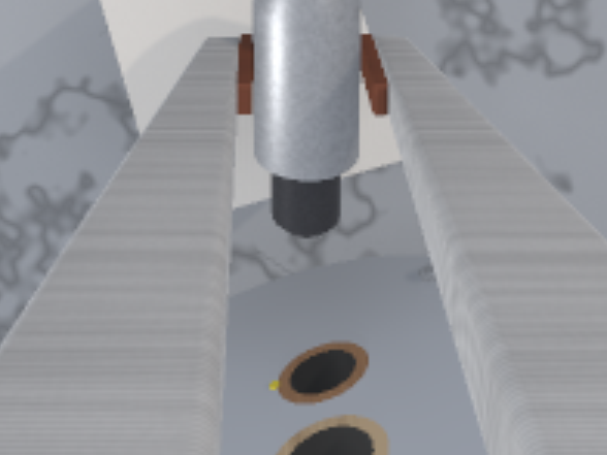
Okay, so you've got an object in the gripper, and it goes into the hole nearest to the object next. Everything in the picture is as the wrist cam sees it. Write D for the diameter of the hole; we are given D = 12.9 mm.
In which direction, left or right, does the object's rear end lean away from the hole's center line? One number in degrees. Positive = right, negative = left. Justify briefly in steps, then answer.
Leading end at [305, 222]
30 mm back along its center line: [306, 66]
If it were straight, that would be at [252, 62]
The difference has a component of 47.9 px right
At about 5.66 px/mm, that's 47.9 / 5.66 = 8.5 mm
Its rear end leans asin(8.5 / 30) = 16° that way, so its leading end points left
So: 16
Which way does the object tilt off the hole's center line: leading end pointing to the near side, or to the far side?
far side
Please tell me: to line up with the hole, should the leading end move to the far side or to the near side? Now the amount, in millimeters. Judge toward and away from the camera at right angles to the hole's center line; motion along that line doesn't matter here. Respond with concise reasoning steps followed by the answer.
Leading end at [305, 222], hole at [322, 371]
Gap along the axis ≈ 28.7 mm
Pushed straight in, it lands at [357, 378]
Its miss has a component of 19.1 px to the near side
Scale that way ≈ 3.15 px/mm
Offset = 19.1 / 3.15 = 6.1 mm
So: far side, 6.1 mm
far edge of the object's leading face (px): [302, 208]
